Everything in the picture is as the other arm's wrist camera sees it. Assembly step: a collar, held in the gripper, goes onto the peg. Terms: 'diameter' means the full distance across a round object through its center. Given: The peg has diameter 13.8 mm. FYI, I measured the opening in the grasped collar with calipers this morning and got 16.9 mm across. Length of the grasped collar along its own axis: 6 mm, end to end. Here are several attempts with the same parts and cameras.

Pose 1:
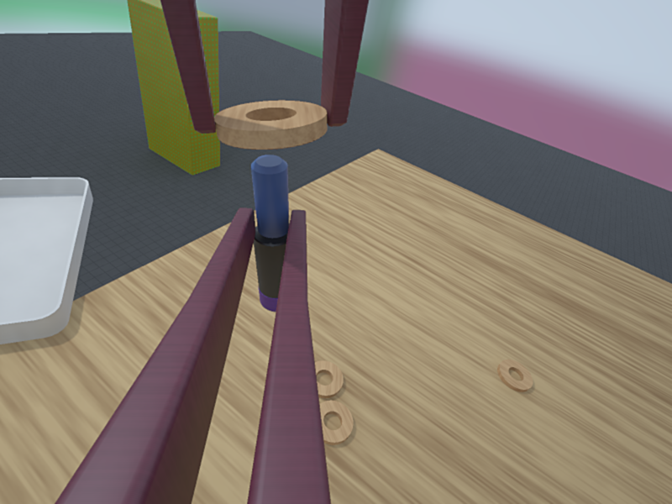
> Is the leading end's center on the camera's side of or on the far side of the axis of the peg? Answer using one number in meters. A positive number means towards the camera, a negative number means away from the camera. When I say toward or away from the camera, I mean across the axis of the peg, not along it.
0.0058
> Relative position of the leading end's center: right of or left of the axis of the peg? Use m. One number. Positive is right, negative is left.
0.0021
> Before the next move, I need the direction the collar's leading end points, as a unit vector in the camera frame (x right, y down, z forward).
[0.02, 0.81, 0.58]

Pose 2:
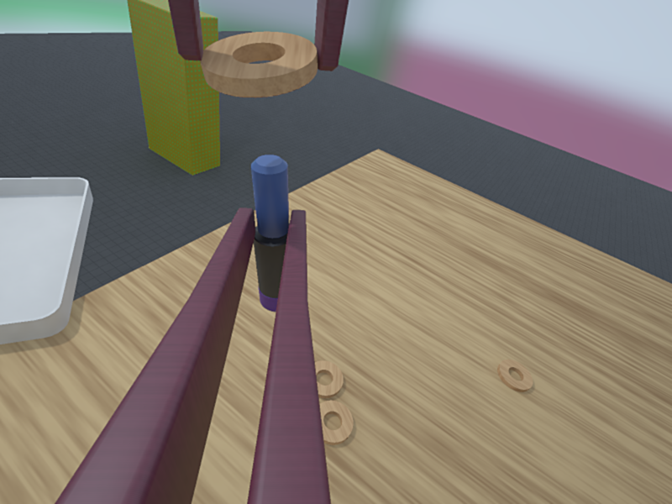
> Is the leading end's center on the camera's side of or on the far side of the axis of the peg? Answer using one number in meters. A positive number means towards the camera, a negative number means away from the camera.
-0.0043
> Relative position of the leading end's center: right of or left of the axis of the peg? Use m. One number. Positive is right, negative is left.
-0.0003
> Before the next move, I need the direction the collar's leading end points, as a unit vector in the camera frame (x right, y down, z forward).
[0.01, 0.64, 0.76]

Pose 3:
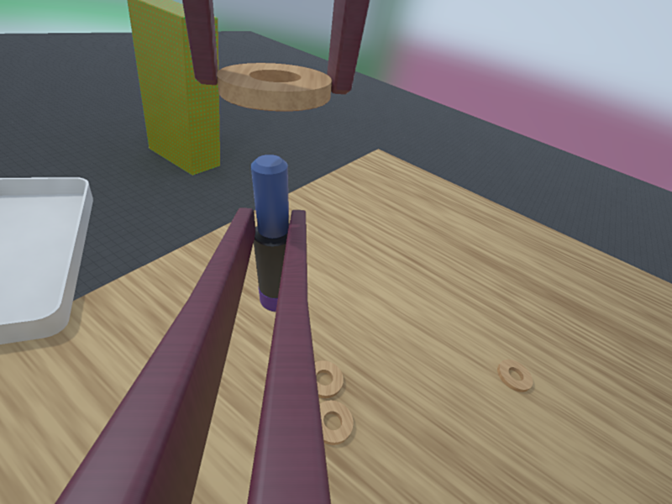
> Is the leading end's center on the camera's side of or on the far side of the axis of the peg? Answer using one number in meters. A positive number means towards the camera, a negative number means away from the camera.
-0.0007
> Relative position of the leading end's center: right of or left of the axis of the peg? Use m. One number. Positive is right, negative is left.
0.0037
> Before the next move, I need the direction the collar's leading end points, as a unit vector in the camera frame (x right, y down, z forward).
[-0.08, 0.78, 0.62]

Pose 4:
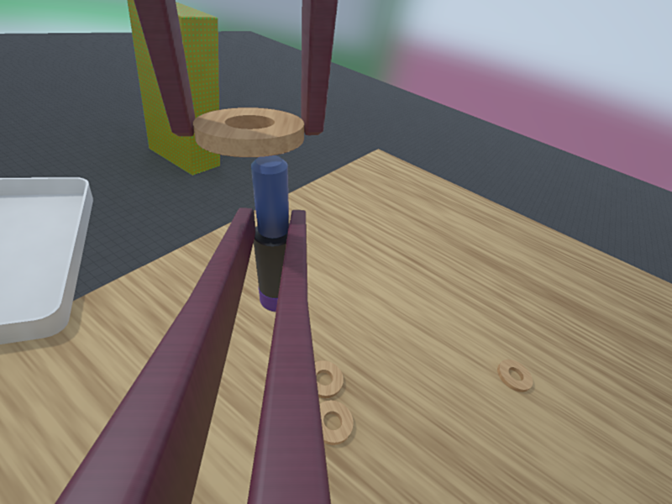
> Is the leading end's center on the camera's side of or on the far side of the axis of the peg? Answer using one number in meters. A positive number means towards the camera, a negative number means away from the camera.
0.0022
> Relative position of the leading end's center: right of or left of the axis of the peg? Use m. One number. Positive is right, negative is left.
-0.0057
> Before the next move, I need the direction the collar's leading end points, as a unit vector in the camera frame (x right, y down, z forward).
[-0.06, 0.81, 0.58]

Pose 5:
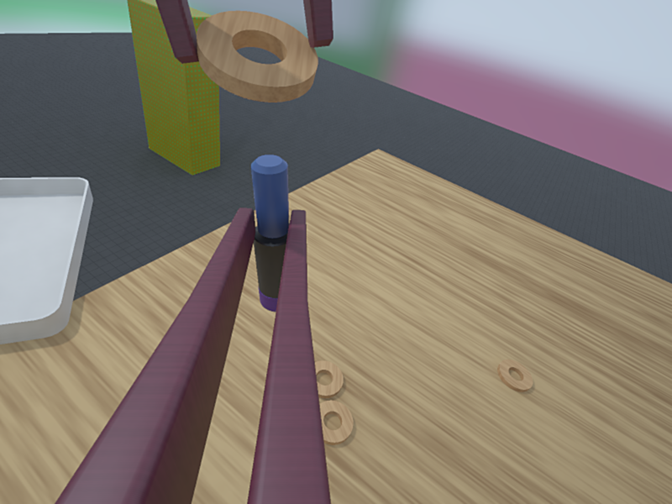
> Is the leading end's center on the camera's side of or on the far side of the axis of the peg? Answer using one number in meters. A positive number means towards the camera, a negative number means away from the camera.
-0.0028
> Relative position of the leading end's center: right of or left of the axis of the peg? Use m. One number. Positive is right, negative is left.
-0.0013
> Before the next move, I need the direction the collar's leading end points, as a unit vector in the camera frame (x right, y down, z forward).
[-0.27, 0.48, 0.83]

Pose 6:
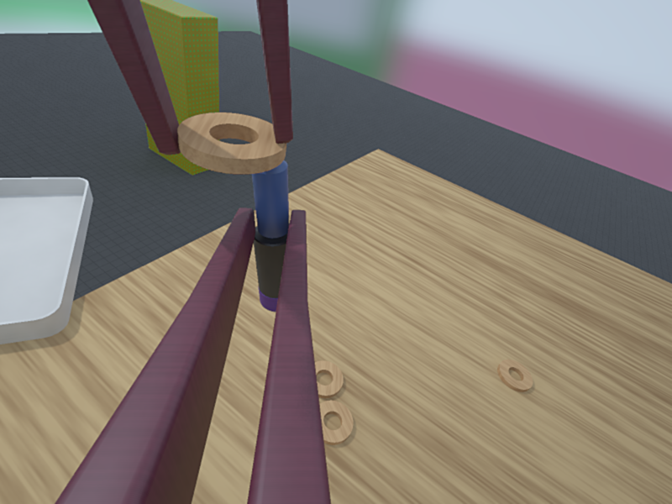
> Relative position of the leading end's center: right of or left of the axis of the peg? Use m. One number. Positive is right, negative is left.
-0.0121
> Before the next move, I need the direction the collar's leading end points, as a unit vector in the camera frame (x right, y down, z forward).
[-0.19, 0.75, 0.64]

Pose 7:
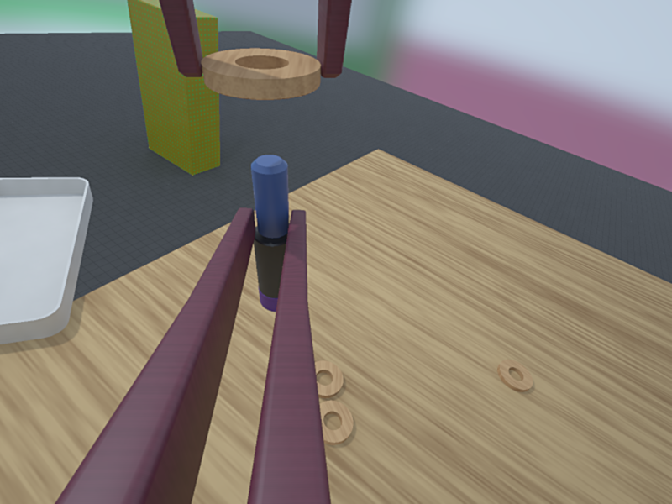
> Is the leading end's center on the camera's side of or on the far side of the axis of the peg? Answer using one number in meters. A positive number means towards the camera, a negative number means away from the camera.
0.0000
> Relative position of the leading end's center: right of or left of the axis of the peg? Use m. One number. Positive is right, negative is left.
0.0000
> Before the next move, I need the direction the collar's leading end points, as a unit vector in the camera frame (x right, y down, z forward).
[-0.06, 0.75, 0.65]

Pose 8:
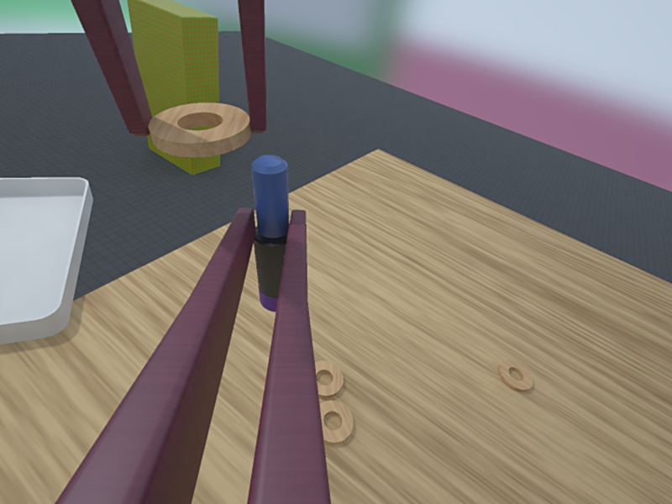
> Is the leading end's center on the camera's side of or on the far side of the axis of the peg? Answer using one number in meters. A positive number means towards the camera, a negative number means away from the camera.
-0.0186
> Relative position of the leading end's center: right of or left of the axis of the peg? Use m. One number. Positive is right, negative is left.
-0.0232
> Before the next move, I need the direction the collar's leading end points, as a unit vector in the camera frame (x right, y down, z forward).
[-0.05, 0.73, 0.68]
